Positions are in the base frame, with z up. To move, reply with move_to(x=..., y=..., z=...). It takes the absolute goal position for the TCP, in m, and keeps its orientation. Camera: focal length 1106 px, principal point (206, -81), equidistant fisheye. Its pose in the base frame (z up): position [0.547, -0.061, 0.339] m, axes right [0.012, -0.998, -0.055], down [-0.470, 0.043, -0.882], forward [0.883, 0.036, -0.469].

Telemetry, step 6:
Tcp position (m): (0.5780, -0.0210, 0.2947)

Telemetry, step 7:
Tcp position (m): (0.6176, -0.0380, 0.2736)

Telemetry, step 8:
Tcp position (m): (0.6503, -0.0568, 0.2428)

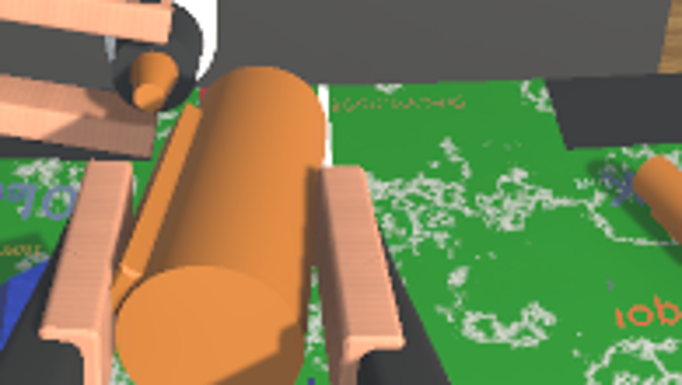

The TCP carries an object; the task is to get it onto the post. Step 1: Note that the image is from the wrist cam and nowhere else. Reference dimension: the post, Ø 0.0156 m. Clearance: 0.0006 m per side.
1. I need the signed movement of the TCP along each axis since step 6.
(0.0723, -0.0358, -0.0519)

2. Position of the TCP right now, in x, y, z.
(0.6503, -0.0568, 0.2428)
